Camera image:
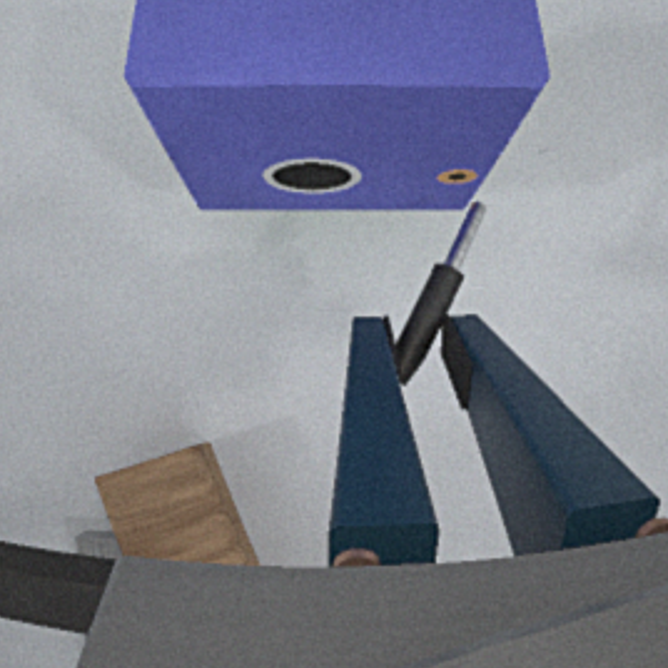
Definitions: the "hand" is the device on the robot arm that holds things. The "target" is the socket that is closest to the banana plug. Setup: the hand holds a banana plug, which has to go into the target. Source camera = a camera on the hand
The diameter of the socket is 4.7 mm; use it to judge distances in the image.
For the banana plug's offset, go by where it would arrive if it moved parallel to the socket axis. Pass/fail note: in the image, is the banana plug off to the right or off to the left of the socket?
Off to the right

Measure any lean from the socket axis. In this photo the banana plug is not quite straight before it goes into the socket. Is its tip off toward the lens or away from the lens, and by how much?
Away from the lens, 8.1°

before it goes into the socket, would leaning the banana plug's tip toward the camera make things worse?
no

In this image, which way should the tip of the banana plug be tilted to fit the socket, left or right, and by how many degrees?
Left, 26.7 degrees

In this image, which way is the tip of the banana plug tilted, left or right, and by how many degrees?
Right, 26.7 degrees

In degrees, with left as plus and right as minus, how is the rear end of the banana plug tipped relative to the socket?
+26.7°
